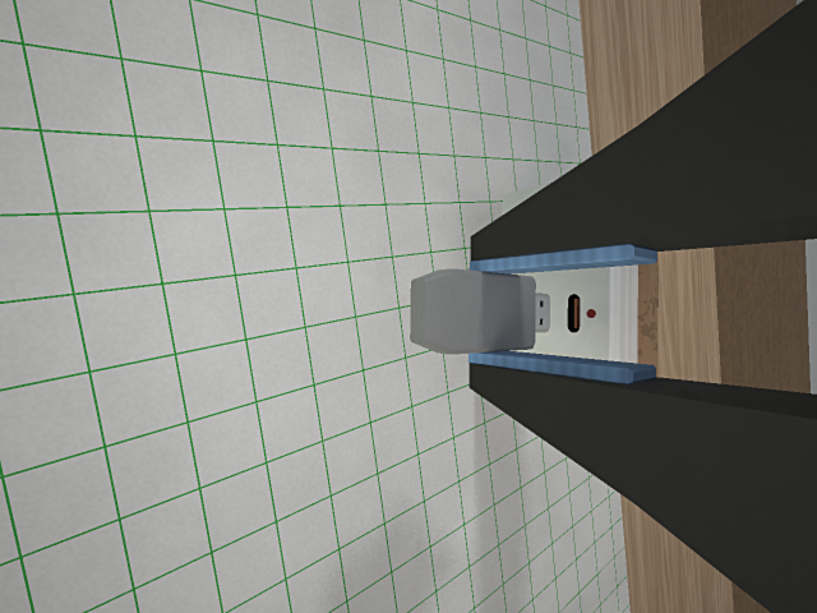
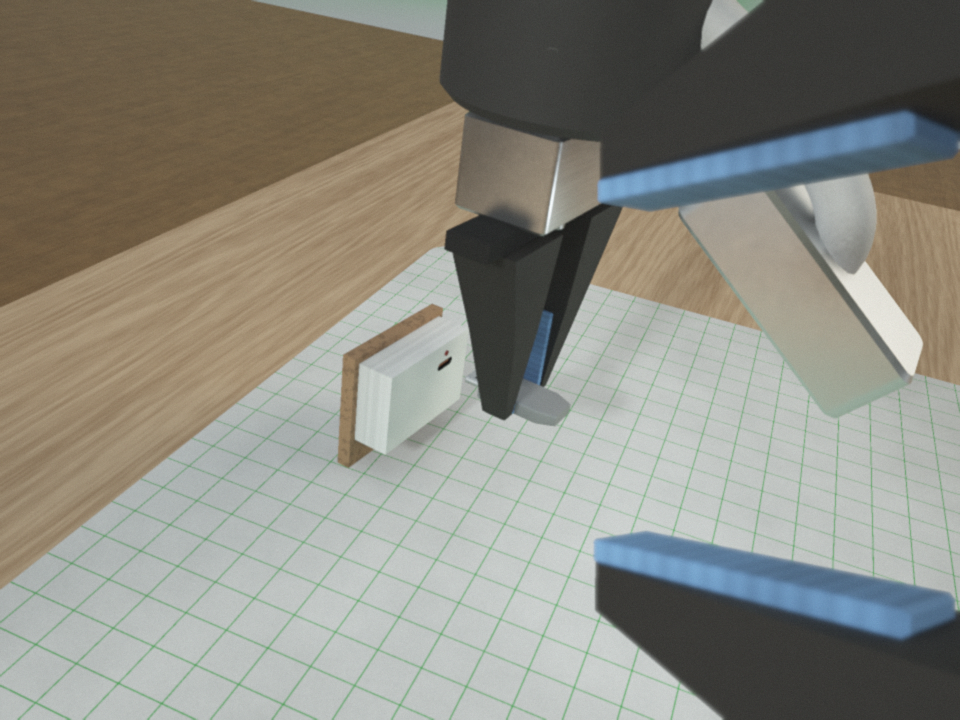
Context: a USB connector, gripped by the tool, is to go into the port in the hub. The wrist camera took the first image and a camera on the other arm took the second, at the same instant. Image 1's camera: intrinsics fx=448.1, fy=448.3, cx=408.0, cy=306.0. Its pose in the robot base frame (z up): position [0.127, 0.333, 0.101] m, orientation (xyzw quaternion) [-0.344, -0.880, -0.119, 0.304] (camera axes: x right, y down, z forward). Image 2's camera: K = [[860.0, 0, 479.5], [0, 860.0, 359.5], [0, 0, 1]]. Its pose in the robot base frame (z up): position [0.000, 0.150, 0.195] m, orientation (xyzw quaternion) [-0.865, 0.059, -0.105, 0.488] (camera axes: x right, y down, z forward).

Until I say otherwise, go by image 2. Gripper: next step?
It's lined up and straight, so slide it straight in.
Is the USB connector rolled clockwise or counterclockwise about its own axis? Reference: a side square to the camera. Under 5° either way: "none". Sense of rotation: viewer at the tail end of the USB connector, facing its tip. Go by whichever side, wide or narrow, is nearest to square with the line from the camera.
counterclockwise
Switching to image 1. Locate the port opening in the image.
[573, 313]
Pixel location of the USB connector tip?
[545, 312]
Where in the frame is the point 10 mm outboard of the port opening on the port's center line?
[547, 313]
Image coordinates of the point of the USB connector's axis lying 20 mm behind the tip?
[481, 312]
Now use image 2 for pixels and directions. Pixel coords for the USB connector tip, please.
[470, 375]
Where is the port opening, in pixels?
[444, 363]
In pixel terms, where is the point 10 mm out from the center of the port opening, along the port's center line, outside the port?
[469, 374]
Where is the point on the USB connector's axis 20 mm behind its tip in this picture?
[521, 397]
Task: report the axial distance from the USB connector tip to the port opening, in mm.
11
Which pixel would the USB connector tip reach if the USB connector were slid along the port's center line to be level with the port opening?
[444, 363]
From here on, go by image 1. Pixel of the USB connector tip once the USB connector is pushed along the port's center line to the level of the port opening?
[573, 313]
